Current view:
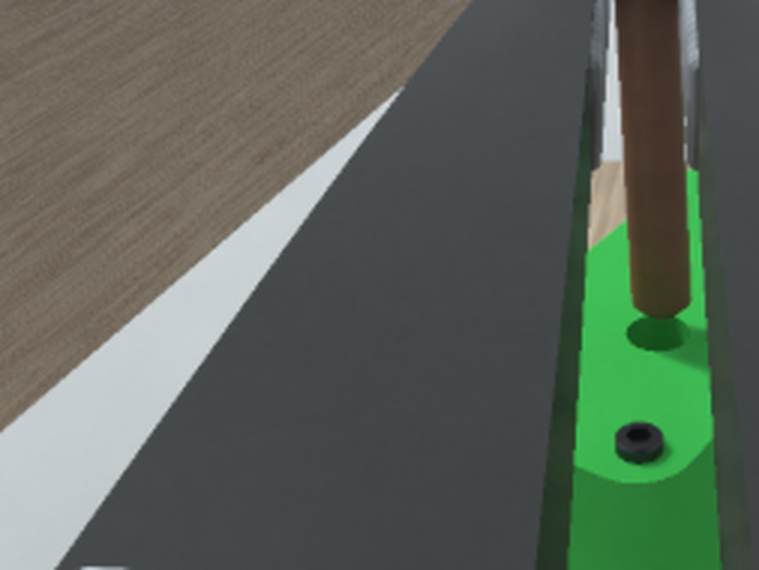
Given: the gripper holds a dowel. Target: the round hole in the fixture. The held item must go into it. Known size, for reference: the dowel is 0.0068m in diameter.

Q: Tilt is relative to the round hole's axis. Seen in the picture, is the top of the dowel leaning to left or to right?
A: left
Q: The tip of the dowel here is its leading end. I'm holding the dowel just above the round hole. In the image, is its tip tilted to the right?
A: Yes
